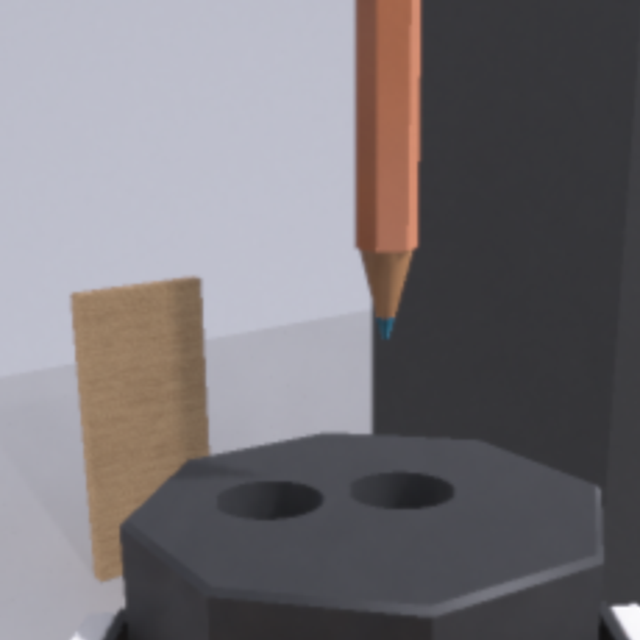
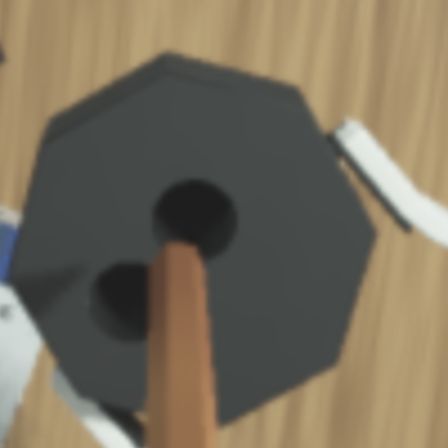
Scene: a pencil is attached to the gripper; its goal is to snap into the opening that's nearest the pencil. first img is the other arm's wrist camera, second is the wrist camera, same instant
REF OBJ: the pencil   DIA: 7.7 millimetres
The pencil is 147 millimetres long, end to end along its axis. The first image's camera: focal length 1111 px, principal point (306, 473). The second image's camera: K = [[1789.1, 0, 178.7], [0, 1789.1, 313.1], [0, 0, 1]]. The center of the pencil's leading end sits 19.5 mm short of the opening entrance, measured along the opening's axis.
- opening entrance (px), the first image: (401, 490)
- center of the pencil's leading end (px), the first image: (385, 338)
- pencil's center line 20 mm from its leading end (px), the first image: (386, 173)
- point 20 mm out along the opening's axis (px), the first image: (403, 338)
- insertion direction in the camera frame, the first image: [0.02, 0.94, 0.33]
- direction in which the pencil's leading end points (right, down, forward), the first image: [0.02, 0.94, 0.33]
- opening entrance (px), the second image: (194, 221)
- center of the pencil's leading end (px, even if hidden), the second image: (176, 248)
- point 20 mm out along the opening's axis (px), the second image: (196, 250)
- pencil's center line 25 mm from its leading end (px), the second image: (177, 290)
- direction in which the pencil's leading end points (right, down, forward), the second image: [-0.01, -0.27, 0.96]
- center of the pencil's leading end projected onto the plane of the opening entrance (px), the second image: (176, 220)
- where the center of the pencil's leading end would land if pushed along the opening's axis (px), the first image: (384, 484)
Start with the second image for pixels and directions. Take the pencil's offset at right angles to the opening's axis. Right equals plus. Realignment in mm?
3 mm
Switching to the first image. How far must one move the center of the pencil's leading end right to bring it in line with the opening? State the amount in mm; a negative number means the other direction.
2
